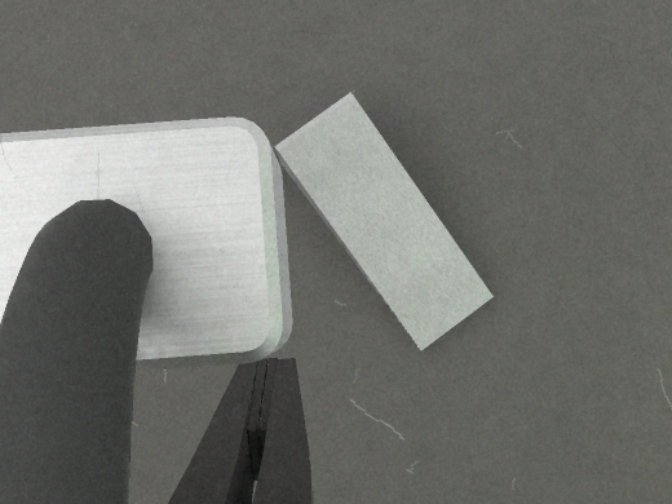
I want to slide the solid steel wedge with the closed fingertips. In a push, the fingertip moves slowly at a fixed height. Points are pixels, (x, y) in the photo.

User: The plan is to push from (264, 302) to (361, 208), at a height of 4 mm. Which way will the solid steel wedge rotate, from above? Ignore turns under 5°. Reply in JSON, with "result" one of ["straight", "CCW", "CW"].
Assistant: {"result": "straight"}
